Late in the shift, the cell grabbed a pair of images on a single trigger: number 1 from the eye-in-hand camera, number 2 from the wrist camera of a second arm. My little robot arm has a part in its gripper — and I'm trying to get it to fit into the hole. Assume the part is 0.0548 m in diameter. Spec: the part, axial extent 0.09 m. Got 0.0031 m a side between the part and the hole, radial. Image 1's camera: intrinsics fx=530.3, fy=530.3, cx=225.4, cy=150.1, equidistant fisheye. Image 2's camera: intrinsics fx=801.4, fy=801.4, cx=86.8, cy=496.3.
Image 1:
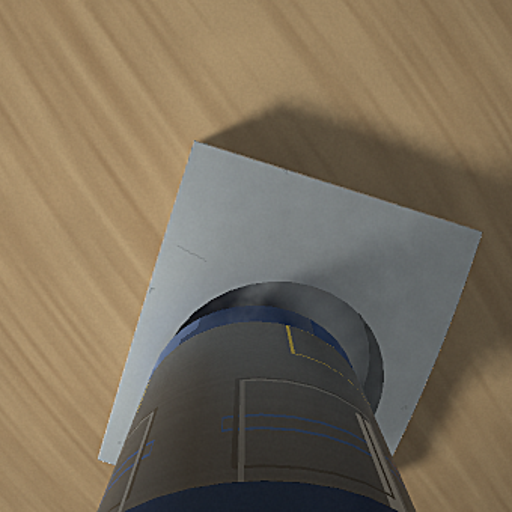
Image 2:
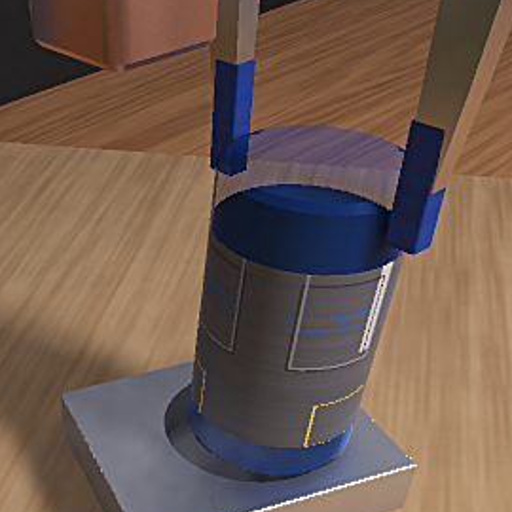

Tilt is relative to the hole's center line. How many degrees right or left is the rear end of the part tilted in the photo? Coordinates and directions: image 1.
2° left.
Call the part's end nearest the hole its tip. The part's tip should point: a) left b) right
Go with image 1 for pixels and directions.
a
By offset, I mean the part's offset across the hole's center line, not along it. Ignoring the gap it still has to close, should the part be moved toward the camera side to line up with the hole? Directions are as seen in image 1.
Yes
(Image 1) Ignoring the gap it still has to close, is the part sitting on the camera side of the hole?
No
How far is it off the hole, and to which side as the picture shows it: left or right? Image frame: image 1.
6 mm to the left
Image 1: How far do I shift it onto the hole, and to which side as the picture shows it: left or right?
6 mm to the right
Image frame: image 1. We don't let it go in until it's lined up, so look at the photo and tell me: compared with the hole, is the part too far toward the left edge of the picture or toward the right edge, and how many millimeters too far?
Toward the left edge, 6 mm
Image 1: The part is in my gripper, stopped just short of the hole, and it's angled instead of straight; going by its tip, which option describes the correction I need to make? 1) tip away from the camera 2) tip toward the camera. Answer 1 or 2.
1
